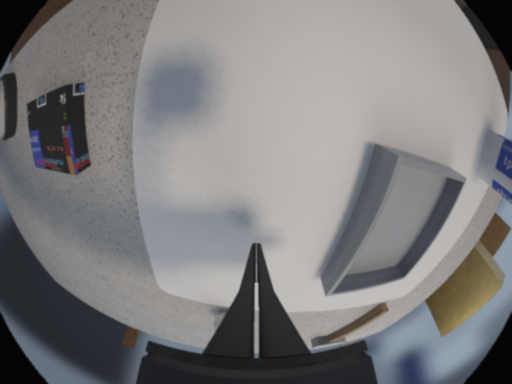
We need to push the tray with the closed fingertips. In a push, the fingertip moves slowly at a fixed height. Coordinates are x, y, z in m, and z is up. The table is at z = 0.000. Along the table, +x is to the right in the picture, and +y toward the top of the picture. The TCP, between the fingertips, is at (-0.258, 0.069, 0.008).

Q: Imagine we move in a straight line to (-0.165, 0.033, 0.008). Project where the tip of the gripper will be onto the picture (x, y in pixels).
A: (363, 265)

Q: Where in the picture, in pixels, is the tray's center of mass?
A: (397, 231)

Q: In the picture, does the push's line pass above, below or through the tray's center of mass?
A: Below it

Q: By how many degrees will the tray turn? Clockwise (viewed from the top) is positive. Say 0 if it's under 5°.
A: -22
